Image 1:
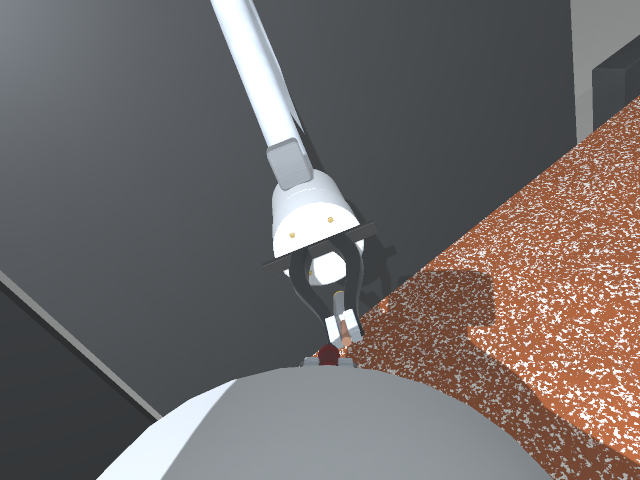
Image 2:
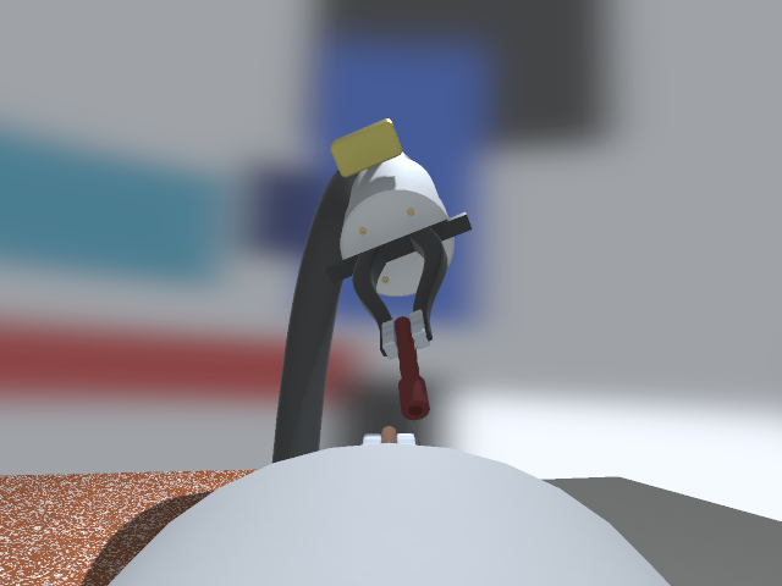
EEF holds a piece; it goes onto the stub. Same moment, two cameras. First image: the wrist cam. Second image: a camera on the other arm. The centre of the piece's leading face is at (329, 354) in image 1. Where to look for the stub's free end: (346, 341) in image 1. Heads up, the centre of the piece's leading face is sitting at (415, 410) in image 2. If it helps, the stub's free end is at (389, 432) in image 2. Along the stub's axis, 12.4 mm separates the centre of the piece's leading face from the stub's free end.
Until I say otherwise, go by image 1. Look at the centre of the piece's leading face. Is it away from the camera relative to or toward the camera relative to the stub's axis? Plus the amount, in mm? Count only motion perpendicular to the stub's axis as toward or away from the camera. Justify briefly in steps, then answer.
Image 1: leading end at (329, 354), stub at (346, 341)
Image 2: leading end at (415, 410), stub at (389, 432)
Let g be the gap along the axis, d the offset away from image 1's camera, and s the offset to the right in image 1
s ≈ -10.0 mm
In image 1 it looks 5.6 mm out along the axis: 0.28 g + 0.96 d + 0.07 s = 5.6
In image 2 it looks 8.0 mm out along the axis: 0.62 g - 0.74 d - 0.24 s = 8.0
Solving: g = 12.5 mm, d = 2.9 mm
Final answer: 2.9 mm away

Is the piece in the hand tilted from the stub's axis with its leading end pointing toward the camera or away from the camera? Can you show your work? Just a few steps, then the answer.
If it were straight, the piece would be seen about 18° from end-on
It's seen about 7° from end-on
Its back end leans 18 - 7 = 11° toward the camera, so its leading end points away from the camera
Final answer: Away

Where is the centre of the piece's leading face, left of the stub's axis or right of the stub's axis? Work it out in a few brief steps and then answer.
Leading end at (329, 354), stub at (346, 341)
Gap along the axis ≈ 12.4 mm
Pushed straight on, it lands at (329, 347)
Its miss has a component of 17.8 px left
Scale that way ≈ 1.79 px/mm
Offset = 17.8 / 1.79 = 9.9 mm
Final answer: Left
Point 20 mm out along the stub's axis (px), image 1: (348, 352)
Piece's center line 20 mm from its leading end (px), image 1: (328, 359)
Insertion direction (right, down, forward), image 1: [0.03, -0.04, 1.00]
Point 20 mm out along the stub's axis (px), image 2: (389, 400)
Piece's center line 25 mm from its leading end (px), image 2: (409, 367)
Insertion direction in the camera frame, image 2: [0.00, 0.39, -0.92]
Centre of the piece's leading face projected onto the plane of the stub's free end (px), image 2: (417, 431)

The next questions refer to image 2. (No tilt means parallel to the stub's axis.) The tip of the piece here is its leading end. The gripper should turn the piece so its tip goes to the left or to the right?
So the tip goes to the left.

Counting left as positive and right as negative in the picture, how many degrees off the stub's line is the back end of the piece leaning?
4°
